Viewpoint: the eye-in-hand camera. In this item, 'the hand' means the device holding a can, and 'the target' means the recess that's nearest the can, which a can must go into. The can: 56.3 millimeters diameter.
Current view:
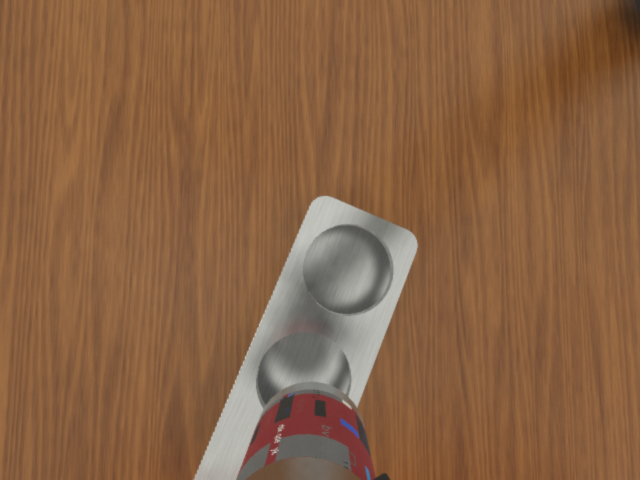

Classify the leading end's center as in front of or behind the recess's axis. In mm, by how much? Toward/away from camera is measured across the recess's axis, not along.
behind, 9.9 mm

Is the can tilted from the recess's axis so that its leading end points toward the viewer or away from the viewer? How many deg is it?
toward, 3°

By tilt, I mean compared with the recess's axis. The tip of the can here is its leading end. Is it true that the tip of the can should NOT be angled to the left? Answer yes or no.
no

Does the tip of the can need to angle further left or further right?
Further left

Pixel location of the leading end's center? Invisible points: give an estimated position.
(310, 433)

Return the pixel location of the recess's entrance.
(304, 380)

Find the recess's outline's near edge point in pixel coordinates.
(302, 332)

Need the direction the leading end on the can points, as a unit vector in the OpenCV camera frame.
[0.00, 0.00, 1.00]

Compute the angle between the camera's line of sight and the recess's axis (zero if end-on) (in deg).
23°

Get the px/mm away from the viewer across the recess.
1.5

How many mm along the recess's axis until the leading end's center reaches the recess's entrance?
41.0 mm

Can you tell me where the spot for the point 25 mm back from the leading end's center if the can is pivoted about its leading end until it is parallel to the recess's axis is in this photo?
(313, 469)

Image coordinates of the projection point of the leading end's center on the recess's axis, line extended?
(305, 414)

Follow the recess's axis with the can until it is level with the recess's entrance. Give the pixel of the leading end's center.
(308, 395)
